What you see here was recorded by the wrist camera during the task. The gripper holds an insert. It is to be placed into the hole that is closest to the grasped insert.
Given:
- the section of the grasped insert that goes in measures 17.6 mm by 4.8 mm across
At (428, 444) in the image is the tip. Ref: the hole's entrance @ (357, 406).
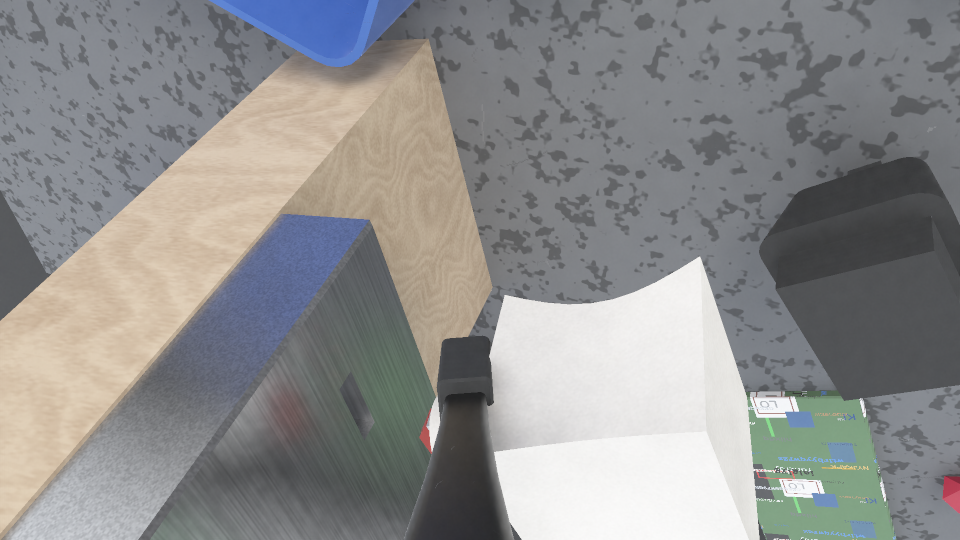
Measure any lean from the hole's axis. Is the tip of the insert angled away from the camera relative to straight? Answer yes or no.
yes
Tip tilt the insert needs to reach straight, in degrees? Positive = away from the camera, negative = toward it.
-6°
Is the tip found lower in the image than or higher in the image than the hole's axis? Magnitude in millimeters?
Lower, 5 mm
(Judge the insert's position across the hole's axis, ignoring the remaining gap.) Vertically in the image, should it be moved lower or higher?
Higher
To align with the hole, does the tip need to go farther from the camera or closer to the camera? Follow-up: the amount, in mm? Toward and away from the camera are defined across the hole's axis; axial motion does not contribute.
Closer, 4 mm
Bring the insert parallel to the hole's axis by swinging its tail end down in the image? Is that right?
Yes
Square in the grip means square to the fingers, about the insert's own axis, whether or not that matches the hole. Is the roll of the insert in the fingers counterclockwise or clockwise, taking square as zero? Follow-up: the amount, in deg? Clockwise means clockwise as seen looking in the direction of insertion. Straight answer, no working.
Counterclockwise, 25°
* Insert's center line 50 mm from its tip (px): (653, 419)
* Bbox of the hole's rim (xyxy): [339, 370, 374, 440]
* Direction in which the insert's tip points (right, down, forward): [-0.89, 0.19, 0.41]
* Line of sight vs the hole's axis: 59°
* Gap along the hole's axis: 17 mm
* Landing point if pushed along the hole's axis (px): (362, 431)
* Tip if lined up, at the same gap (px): (424, 419)
